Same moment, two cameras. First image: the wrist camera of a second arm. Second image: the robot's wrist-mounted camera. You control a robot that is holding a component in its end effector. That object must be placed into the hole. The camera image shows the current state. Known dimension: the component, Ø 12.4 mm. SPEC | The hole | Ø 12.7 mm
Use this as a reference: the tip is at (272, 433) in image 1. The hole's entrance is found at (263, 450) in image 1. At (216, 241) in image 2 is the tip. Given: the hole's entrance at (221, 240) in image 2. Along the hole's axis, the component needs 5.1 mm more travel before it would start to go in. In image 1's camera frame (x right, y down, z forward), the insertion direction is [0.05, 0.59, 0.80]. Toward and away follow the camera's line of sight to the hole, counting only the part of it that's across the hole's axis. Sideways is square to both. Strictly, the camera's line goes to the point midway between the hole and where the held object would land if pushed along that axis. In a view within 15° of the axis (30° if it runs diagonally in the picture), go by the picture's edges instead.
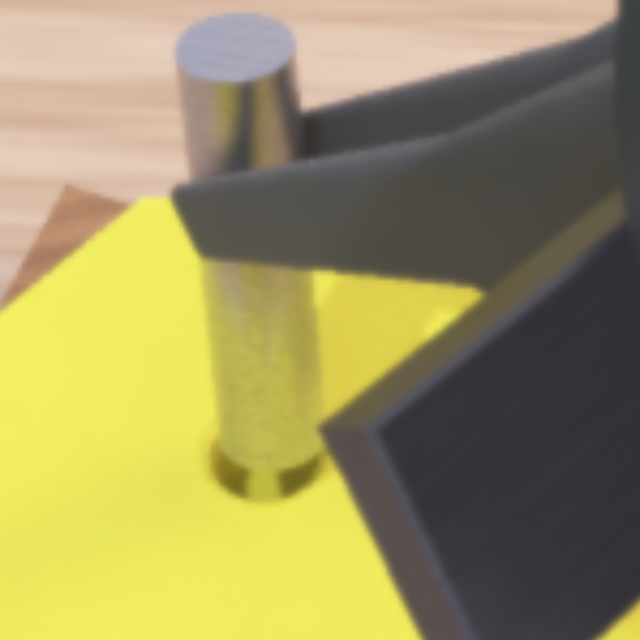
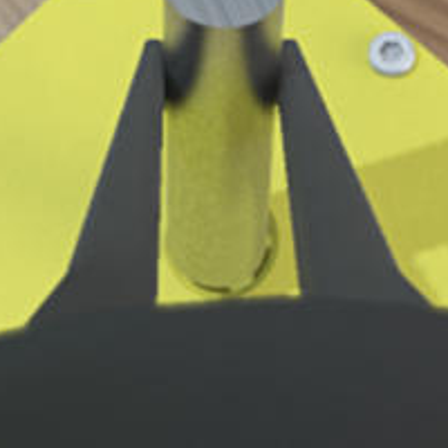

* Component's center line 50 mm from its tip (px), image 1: (237, 74)
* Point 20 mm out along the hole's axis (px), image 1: (260, 352)
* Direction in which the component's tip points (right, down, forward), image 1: [0.10, 0.78, 0.62]
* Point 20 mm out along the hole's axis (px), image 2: (199, 193)
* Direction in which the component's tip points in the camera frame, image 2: [0.00, 0.67, 0.74]
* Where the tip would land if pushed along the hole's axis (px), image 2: (222, 252)
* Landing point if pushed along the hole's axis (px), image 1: (273, 457)

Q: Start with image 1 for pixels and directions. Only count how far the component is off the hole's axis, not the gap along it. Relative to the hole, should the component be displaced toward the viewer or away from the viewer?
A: Away from the viewer

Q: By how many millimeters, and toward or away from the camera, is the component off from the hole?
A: 1.0 mm toward the camera.

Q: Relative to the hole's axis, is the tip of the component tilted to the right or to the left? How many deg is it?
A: Right, 3°

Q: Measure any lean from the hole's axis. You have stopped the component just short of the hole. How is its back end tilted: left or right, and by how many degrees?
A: Left, 3°

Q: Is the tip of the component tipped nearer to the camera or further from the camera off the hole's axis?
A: Nearer

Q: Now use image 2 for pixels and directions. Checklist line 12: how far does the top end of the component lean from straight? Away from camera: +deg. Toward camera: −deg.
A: 8°

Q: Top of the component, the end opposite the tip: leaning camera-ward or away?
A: Away
